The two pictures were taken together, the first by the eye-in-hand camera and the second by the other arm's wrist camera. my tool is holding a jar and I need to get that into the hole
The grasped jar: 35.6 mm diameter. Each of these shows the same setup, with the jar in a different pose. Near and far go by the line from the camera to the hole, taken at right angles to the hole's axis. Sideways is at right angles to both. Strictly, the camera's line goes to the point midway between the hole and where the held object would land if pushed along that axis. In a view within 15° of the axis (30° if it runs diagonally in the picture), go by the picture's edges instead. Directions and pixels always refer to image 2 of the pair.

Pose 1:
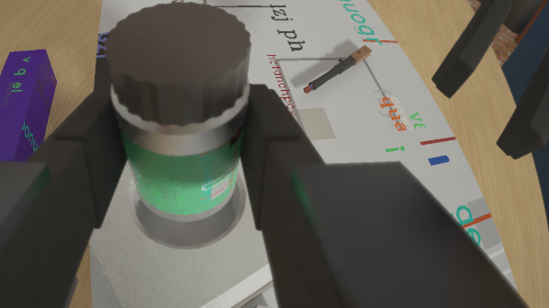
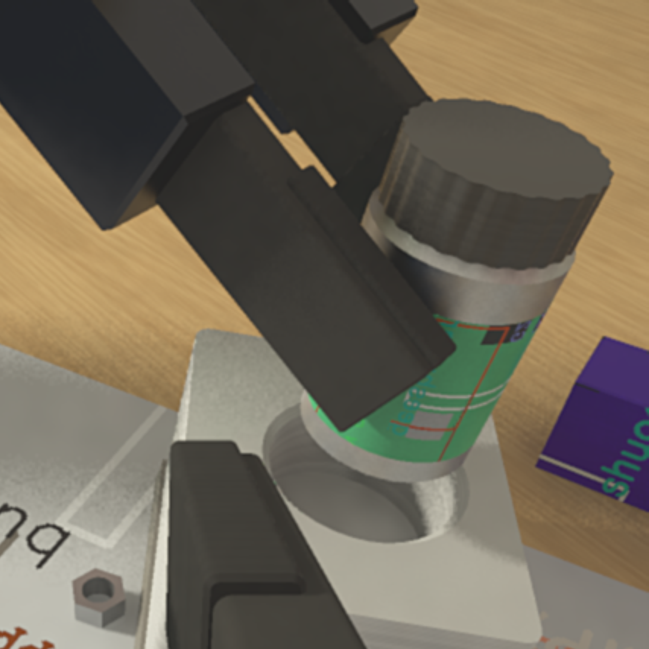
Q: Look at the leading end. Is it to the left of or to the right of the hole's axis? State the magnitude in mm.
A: 0 mm
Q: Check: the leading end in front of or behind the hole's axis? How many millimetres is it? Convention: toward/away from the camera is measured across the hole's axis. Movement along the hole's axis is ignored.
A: 0 mm
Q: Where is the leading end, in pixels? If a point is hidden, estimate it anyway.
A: (381, 428)
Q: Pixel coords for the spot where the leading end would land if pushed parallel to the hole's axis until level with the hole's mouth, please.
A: (365, 465)

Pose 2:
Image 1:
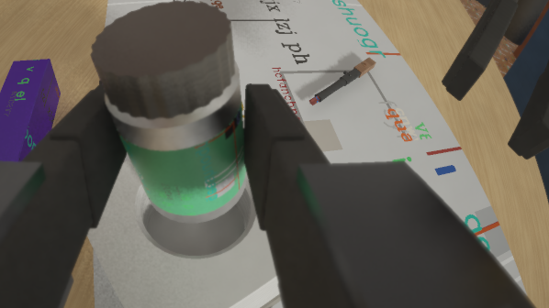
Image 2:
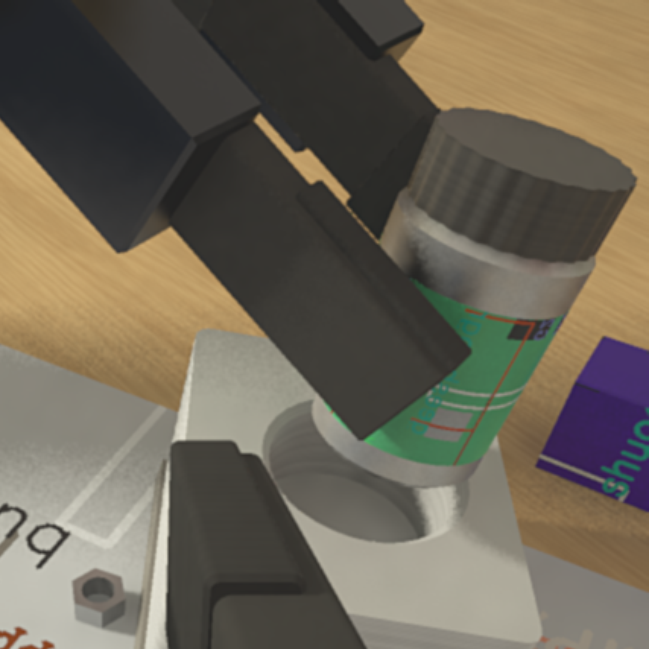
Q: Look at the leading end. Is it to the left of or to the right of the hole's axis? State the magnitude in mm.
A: 3 mm right
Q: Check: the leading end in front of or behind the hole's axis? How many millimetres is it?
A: 1 mm in front
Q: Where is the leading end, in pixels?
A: (390, 439)
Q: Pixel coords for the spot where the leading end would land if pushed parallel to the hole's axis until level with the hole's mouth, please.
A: (375, 472)

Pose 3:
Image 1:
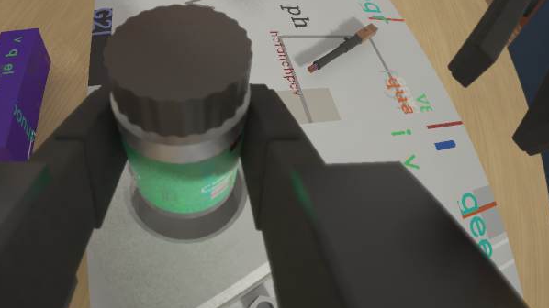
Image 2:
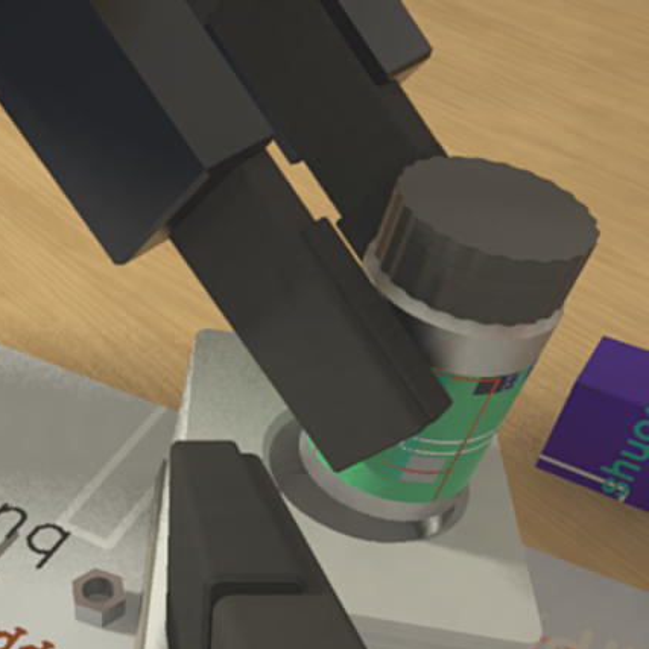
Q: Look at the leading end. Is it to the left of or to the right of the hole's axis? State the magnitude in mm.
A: 3 mm right
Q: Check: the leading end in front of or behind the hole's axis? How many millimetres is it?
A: 1 mm in front
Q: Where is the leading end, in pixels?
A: (378, 466)
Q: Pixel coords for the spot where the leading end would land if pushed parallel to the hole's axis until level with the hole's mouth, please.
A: (375, 471)
